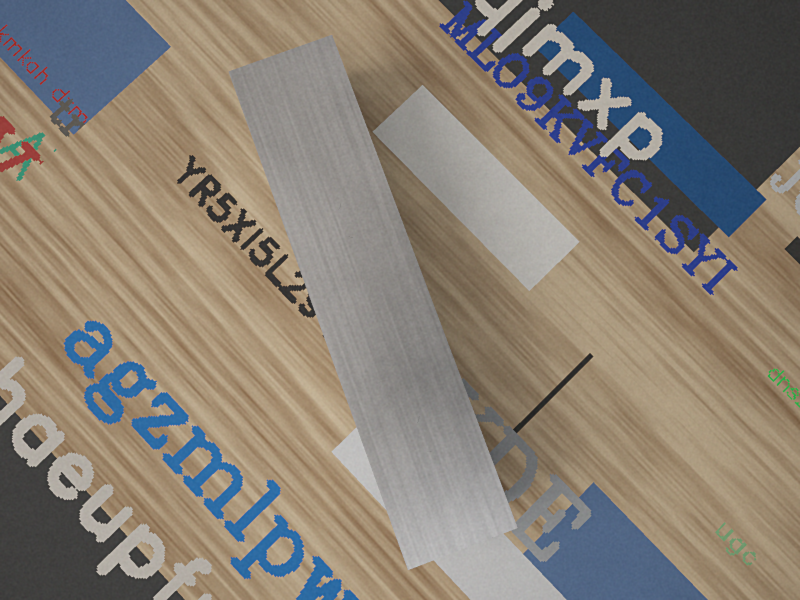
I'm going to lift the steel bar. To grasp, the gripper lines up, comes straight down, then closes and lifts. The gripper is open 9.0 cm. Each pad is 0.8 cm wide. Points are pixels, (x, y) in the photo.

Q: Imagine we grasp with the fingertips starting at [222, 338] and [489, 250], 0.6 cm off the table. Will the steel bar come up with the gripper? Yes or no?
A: Yes
